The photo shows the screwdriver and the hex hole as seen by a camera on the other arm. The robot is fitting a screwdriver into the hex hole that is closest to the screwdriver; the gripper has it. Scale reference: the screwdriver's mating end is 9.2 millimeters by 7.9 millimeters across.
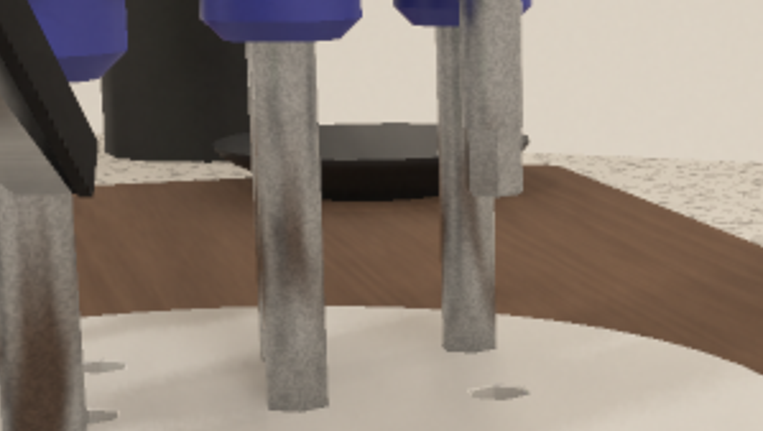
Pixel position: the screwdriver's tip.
(494, 193)
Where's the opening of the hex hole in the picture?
(498, 391)
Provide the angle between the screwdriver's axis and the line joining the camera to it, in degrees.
81 degrees
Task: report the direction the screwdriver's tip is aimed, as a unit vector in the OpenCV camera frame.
[0.01, 0.98, 0.21]
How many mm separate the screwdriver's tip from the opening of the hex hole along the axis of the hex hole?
31 mm
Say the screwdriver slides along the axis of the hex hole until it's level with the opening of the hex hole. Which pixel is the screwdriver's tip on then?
(497, 392)
